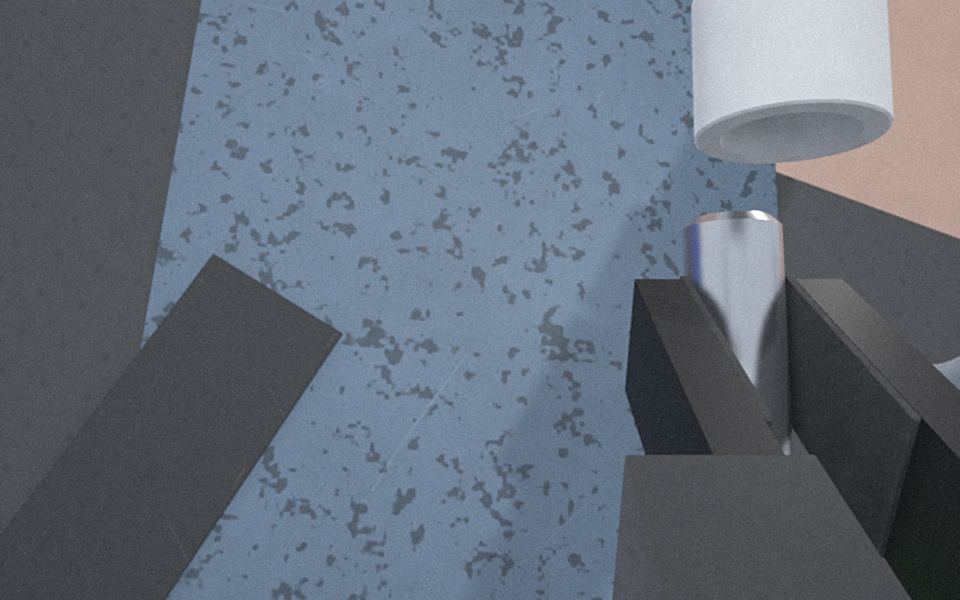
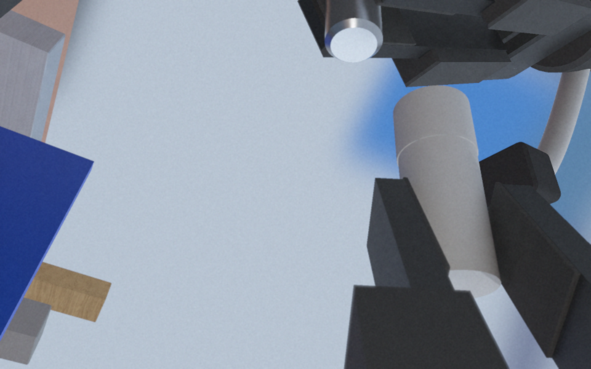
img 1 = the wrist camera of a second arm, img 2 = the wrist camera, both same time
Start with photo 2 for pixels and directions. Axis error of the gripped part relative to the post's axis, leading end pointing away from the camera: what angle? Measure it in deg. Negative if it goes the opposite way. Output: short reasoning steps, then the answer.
If it were straight, the gripped part would be seen about 52° from end-on
It's seen about 51° from end-on
Its tail end leans 52 - 51 = 1° closer to the camera, so its leading end points farther from the camera
So: +1
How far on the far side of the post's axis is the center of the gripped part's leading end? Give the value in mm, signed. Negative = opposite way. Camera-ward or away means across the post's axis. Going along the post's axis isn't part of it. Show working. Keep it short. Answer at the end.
Photo 2: leading end at [430, 110], post at [353, 45]
Photo 1: leading end at [789, 136], post at [730, 219]
Let g be the gap along the axis, d the offset away from photo 2's camera, and s the offset to the right in photo 2
s ≈ 19.7 mm
In photo 2 it looks 20.2 mm out along the axis: 0.69 g + 0.72 d - 0.08 s = 20.2
In photo 1 it looks 9.6 mm out along the axis: 0.98 g + 0.19 d + 0.08 s = 9.6
Solving: g = 2.9 mm, d = 27.5 mm
So: +27.5
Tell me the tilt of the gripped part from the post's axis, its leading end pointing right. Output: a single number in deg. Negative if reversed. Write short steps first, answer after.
Leading end at [430, 110]
50 mm back along its center line: [450, 265]
If it were straight, that would be at [449, 266]
The difference has a component of 0.9 px right
At about 4.17 px/mm, that's 0.9 / 4.17 = 0.2 mm
Its tail end leans asin(0.2 / 50) = 0° that way
So: 0
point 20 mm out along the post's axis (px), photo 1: [726, 101]
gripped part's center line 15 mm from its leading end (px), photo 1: [785, 19]
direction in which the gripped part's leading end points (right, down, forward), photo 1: [-0.01, 0.99, -0.13]
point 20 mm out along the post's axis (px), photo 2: [355, 103]
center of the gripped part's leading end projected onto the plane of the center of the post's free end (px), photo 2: [429, 103]
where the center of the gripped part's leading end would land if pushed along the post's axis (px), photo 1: [790, 157]
